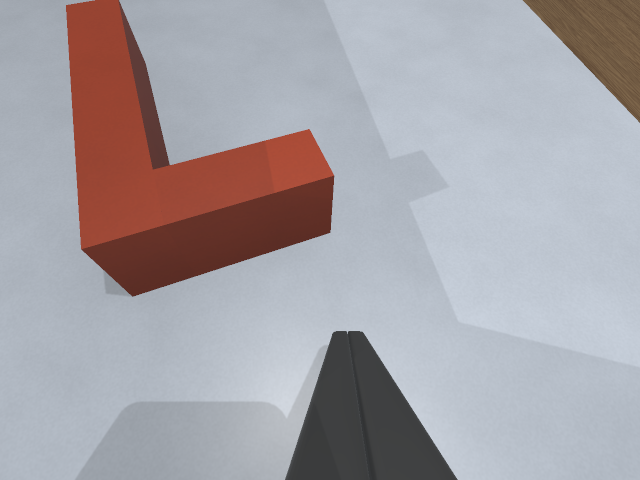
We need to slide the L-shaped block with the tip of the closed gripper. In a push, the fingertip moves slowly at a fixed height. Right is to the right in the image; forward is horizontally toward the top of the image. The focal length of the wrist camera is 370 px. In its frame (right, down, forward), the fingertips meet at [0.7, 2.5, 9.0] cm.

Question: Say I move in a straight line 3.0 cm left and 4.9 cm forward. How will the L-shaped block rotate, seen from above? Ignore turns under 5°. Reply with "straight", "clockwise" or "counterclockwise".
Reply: counterclockwise

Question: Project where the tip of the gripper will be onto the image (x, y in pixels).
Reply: [246, 185]

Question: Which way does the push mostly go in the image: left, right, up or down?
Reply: up
